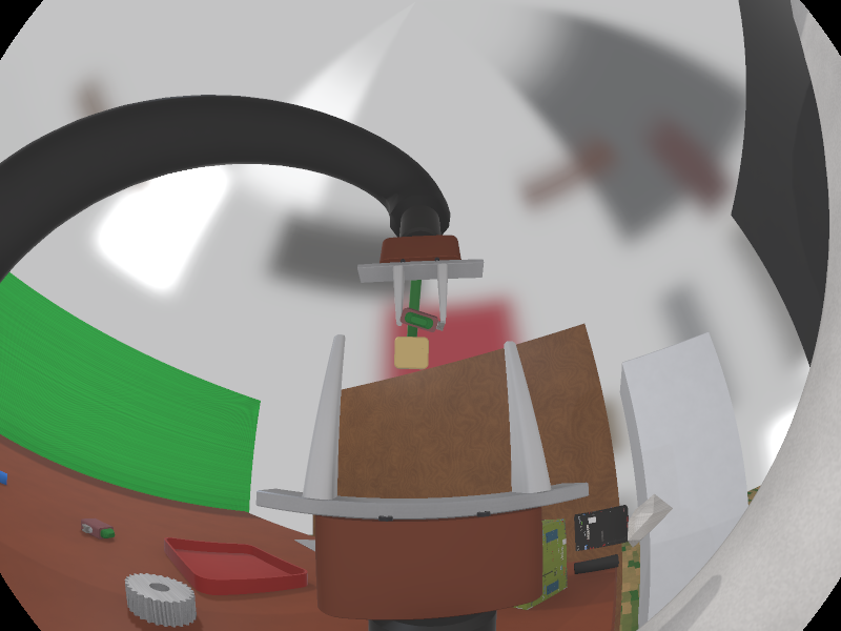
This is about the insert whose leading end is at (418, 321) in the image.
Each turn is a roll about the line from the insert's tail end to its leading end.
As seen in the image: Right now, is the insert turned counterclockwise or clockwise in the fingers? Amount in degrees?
19.9 degrees clockwise
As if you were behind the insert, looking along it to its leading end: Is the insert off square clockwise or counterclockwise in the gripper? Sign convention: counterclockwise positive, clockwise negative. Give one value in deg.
19.9
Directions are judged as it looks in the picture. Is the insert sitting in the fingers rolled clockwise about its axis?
Yes
